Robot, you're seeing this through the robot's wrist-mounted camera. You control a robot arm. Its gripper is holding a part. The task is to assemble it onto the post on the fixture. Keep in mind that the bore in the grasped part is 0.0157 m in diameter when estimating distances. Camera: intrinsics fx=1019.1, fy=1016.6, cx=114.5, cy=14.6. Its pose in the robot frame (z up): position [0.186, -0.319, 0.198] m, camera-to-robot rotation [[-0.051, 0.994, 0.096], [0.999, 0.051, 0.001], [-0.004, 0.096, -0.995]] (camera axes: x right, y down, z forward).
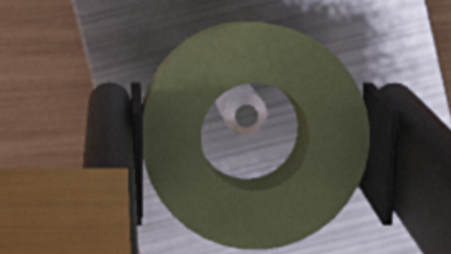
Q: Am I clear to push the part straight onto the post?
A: No. Swing the part's tail end 4° toward the bottom of the picture, pivoting on its leading end. Then push it straight on.
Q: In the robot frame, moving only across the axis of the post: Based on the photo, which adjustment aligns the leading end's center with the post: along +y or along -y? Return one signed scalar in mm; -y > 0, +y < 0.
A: -2
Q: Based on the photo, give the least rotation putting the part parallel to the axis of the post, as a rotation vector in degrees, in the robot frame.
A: [0, 4, 0]
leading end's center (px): (246, 127)
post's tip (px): (246, 115)
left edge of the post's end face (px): (234, 115)
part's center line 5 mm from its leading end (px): (251, 132)
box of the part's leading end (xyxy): [140, 21, 353, 233]
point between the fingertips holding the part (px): (250, 134)
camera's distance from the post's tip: 17.8 cm
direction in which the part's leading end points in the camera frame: [0.00, -0.03, 1.00]
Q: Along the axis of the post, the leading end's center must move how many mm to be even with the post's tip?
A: Hard to tell when looking along the axis: roughly 8 to 27 mm. A side view would help.
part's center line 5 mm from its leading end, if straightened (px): (250, 134)
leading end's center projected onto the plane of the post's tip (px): (233, 105)
